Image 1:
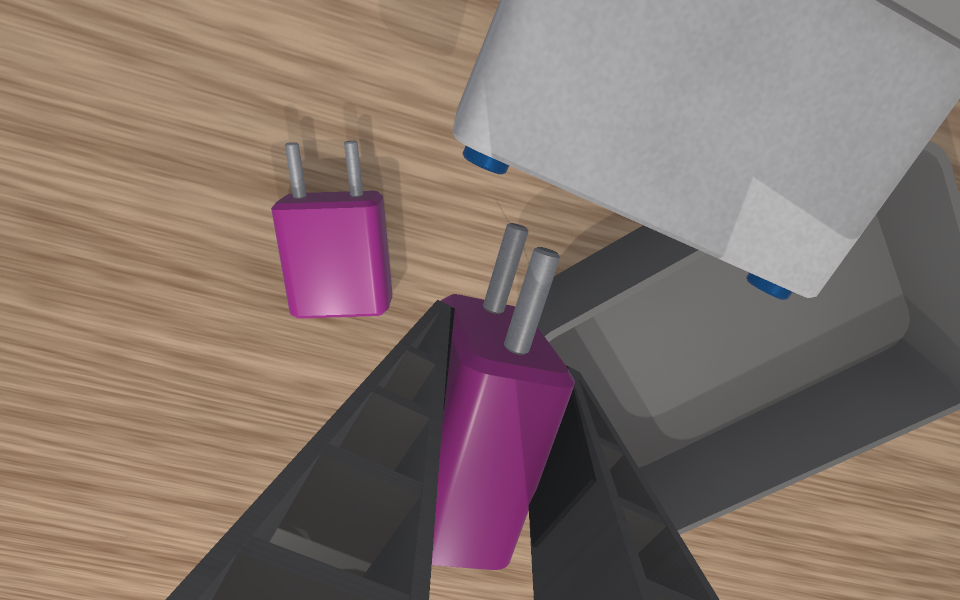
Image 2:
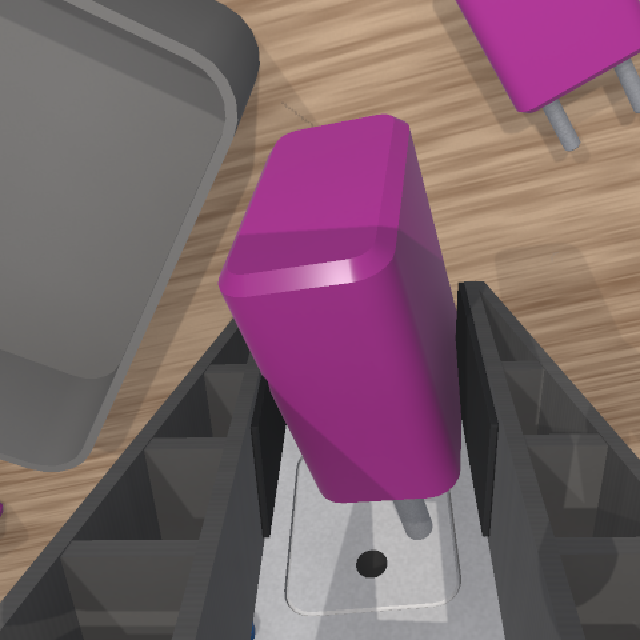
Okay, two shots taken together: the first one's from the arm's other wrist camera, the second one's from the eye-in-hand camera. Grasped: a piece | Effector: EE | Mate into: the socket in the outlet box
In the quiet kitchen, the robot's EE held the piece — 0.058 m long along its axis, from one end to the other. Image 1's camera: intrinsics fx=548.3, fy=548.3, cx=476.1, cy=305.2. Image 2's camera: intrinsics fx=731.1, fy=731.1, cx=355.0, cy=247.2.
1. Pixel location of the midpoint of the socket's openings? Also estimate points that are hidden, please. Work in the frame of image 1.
[611, 193]

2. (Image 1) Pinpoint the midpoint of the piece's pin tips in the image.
[531, 236]

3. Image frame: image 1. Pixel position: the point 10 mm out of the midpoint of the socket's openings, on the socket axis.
[584, 244]

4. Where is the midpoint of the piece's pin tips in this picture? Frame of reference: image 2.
[422, 476]

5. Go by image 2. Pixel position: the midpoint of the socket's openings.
[371, 516]

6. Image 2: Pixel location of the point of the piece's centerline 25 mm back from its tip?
[385, 373]

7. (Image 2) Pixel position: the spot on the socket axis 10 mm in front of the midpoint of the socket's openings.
[363, 477]

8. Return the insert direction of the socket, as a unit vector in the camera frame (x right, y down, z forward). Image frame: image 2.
[0.13, 0.85, 0.51]

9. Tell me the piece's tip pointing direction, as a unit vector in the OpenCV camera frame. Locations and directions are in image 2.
[0.27, 0.78, 0.57]

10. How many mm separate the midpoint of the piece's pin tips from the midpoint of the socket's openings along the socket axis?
12.0 mm

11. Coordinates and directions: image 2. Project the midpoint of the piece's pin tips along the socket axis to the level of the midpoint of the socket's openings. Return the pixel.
[428, 524]

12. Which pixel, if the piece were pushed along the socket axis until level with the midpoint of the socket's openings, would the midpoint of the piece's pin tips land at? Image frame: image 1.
[562, 172]

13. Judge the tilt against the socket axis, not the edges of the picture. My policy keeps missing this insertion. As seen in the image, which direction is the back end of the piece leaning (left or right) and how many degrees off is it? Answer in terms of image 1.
Right, 9 degrees

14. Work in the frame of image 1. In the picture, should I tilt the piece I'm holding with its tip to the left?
No

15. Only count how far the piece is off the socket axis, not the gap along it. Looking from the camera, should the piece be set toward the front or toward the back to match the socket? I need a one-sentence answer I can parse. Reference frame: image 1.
It should be set toward the back.

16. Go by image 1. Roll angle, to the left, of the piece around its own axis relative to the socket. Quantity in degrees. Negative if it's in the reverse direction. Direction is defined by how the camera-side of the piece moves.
-7

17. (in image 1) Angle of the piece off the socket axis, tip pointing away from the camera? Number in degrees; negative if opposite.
3

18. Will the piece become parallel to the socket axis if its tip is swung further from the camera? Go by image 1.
no

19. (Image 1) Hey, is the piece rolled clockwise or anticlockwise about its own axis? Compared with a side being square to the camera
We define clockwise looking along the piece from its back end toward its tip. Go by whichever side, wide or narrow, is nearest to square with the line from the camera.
clockwise

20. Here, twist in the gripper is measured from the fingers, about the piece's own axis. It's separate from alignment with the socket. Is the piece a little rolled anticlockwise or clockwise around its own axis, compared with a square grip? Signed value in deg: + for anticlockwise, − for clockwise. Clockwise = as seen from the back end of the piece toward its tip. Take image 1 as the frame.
-6
